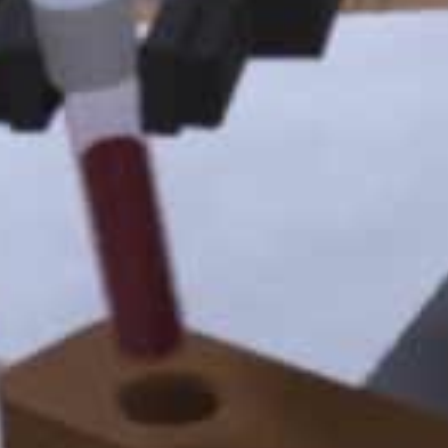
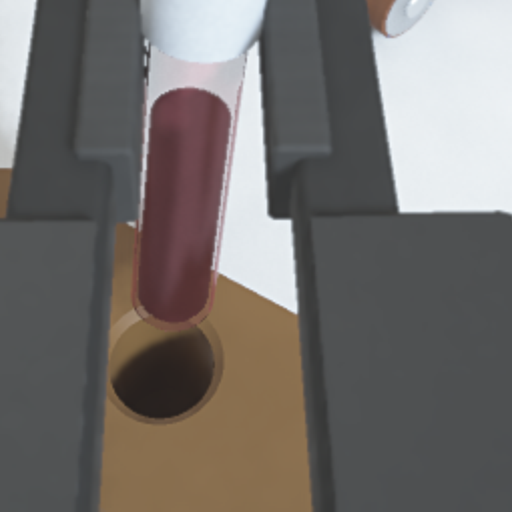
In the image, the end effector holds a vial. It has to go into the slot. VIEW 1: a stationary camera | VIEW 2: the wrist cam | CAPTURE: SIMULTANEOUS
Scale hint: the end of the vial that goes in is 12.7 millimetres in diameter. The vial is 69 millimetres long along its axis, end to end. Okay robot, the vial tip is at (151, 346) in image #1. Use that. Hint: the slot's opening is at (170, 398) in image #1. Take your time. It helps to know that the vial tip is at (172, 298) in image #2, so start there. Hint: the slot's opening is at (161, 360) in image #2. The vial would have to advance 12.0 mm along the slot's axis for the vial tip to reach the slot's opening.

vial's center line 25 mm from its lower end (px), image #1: (126, 222)
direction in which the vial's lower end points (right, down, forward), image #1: [0.22, 0.84, 0.50]
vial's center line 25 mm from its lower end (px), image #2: (183, 185)
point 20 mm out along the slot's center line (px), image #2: (157, 300)
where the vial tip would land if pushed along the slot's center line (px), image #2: (174, 333)
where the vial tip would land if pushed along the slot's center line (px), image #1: (155, 409)
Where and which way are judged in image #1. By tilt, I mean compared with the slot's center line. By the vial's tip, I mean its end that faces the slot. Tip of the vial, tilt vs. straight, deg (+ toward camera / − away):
-9°
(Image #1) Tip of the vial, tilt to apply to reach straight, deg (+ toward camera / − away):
9°
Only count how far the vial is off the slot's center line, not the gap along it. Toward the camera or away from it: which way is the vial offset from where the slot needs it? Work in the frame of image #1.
Toward
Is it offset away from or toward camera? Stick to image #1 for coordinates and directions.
Toward
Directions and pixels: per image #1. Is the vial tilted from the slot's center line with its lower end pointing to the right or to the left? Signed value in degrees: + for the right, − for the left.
7
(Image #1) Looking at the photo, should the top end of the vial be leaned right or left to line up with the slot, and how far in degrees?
Right, 7°
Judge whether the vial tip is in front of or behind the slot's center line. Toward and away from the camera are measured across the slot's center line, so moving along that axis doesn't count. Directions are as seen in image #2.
behind
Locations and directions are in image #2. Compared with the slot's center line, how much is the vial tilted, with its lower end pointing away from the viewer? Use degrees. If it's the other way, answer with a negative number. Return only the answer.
-9
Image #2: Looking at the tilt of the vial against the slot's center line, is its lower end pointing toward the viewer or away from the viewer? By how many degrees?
9° toward
